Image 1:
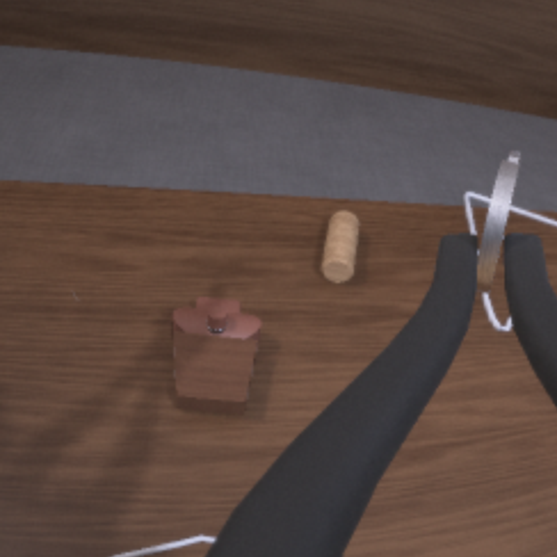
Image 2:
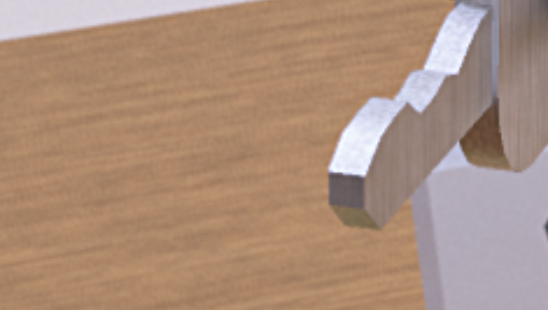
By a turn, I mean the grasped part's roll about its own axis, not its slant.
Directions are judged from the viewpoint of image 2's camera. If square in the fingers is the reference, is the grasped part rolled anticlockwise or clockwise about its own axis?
anticlockwise

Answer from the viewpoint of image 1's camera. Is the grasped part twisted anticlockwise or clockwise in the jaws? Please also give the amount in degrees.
clockwise, 11°

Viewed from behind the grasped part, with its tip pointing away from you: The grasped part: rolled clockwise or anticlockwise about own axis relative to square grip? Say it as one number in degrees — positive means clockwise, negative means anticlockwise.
11

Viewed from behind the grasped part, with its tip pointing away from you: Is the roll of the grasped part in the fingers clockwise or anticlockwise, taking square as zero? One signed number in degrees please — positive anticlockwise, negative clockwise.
-11
